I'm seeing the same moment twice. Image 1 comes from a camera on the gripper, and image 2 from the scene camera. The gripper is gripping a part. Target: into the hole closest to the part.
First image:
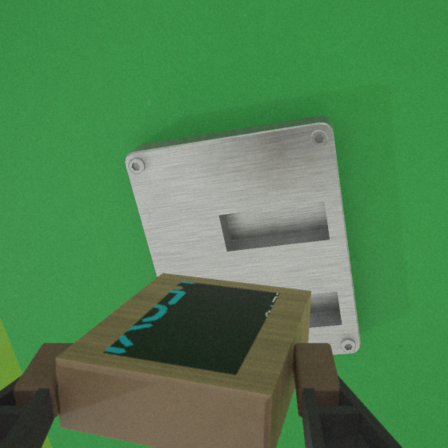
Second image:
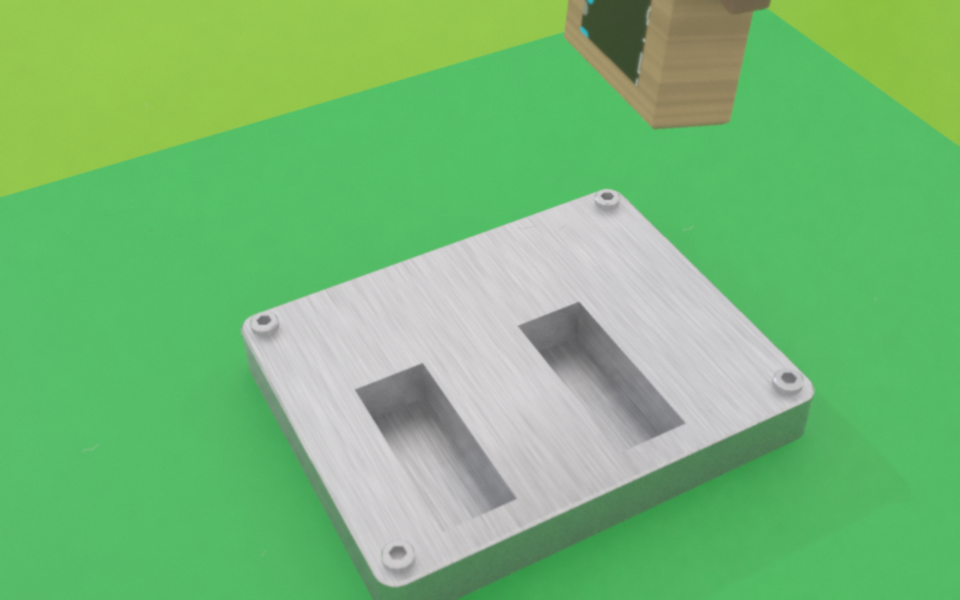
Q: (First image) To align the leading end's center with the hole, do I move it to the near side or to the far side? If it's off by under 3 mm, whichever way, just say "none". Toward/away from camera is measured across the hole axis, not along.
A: Far side

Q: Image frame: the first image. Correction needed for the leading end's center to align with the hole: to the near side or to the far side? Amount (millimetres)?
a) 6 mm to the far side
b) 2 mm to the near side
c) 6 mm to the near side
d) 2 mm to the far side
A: a

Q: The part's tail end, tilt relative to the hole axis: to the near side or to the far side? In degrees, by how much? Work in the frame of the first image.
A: 7.0 degrees to the near side

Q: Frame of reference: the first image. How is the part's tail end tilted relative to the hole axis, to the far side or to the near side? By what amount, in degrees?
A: 7.0 degrees to the near side

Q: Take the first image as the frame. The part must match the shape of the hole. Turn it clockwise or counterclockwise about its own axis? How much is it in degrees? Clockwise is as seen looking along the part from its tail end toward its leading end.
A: 10.4 degrees counterclockwise

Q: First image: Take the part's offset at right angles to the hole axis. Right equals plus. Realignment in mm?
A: 6 mm

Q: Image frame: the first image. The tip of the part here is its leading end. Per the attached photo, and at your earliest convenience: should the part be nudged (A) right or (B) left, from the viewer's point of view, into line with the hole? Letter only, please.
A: A

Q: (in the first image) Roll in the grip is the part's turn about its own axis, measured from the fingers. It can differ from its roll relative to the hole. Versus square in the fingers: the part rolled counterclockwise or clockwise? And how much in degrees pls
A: 1.6 degrees clockwise

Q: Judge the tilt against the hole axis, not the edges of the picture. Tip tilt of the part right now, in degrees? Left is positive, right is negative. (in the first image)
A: -9.3°

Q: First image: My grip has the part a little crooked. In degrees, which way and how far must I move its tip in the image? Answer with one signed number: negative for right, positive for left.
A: 9.3°

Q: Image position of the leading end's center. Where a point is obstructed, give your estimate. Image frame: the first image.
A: (234, 306)

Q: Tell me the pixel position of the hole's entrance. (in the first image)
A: (274, 227)

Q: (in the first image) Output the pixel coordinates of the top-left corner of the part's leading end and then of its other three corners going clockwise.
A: (167, 275), (308, 292), (305, 338), (167, 318)

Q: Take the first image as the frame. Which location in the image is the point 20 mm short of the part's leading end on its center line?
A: (210, 340)

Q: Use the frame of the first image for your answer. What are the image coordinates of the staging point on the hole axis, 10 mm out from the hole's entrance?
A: (271, 237)

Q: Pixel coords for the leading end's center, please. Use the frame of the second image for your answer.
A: (640, 81)

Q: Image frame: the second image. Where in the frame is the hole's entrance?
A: (598, 372)

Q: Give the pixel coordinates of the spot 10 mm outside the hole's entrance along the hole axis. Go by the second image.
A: (600, 340)

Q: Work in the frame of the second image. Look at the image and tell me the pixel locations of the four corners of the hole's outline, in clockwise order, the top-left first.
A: (517, 325), (579, 301), (686, 423), (619, 453)

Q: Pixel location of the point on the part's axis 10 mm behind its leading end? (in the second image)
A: (649, 29)

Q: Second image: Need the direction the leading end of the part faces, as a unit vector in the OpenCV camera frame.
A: [-0.08, 0.83, 0.55]

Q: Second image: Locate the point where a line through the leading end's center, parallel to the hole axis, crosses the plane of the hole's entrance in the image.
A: (618, 349)

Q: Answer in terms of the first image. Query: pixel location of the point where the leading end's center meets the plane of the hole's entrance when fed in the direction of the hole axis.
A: (261, 210)

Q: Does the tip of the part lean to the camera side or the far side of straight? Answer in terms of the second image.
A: It leans to the camera side, by 10.7°.

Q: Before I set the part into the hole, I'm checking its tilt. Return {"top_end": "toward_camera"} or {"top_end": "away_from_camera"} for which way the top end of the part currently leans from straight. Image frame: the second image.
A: {"top_end": "away_from_camera"}
